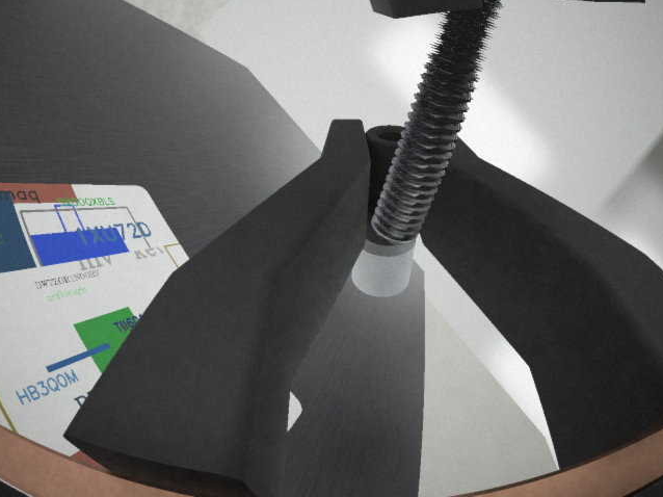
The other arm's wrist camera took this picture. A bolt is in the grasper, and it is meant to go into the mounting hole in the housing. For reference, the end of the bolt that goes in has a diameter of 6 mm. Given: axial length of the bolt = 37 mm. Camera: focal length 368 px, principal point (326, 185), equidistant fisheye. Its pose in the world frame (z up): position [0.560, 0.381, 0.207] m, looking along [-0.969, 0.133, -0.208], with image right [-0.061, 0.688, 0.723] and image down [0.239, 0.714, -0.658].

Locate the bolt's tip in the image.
(393, 230)
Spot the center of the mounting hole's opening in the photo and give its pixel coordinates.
(393, 134)
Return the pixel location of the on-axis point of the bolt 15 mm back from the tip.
(437, 112)
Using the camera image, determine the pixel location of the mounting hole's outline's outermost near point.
(393, 139)
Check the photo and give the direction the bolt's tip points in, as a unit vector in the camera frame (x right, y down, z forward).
[-0.22, 0.85, 0.48]
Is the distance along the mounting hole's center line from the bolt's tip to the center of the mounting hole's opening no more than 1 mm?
Yes
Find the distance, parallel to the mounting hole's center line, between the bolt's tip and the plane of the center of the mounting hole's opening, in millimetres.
0.8 mm
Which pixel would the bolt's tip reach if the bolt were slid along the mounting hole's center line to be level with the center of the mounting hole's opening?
(393, 235)
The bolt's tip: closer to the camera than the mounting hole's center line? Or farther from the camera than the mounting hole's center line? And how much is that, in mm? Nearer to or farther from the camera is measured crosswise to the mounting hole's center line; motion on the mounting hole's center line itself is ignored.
34.4 mm closer
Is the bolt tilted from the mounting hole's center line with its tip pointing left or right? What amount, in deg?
13° left
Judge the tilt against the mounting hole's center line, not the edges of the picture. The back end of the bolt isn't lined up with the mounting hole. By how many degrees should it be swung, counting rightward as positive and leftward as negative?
-13°
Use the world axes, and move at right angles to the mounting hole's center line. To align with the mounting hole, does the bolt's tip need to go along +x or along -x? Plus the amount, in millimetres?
33.1 mm -x
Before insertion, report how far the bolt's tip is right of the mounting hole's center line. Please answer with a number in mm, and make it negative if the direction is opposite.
1.3
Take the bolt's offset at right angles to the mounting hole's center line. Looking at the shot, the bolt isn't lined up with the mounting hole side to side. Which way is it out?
Right
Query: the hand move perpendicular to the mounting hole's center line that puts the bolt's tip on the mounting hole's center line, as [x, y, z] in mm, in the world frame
[-33.1, -3.8, 8.7]
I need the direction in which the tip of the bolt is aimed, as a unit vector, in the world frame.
[-0.25, 0.52, -0.82]
